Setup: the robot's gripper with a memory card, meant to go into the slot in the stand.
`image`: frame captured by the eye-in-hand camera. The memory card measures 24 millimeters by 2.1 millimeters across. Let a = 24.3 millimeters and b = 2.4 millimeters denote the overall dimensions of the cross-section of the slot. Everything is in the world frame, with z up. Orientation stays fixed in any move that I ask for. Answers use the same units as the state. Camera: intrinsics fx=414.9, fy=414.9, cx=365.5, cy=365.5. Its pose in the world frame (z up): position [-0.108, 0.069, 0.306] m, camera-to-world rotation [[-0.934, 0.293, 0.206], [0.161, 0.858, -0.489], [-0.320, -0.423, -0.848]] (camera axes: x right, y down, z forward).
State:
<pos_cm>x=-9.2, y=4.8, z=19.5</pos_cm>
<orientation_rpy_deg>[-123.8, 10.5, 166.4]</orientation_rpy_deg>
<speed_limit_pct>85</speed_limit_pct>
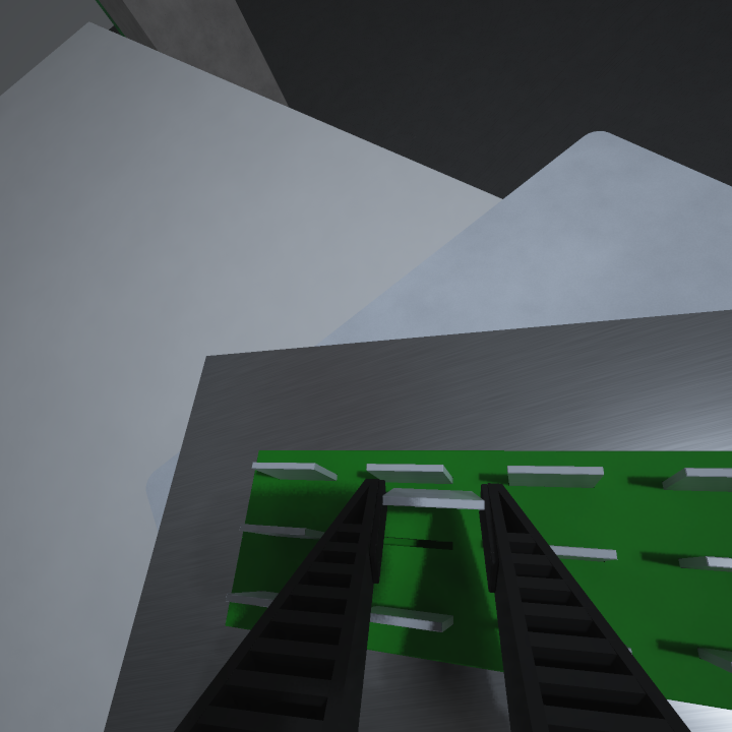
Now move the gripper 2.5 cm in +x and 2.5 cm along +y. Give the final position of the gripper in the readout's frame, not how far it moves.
x=-6.7, y=7.3, z=19.5
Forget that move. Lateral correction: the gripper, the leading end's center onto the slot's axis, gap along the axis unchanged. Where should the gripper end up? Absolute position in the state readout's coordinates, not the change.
x=-8.1, y=6.0, z=19.5
